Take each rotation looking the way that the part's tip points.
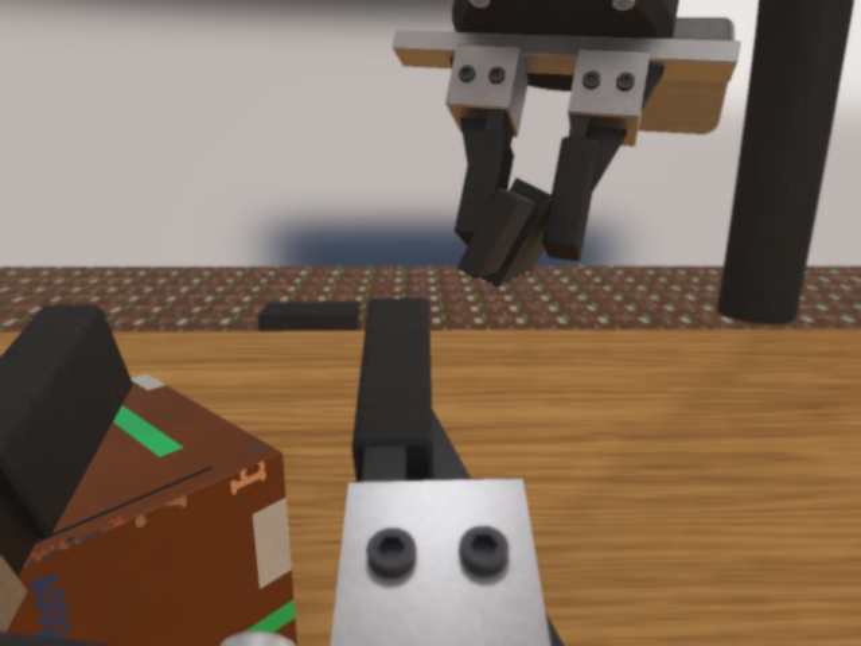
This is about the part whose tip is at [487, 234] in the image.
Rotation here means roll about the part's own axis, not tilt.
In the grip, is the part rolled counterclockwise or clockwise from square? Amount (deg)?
counterclockwise, 21°
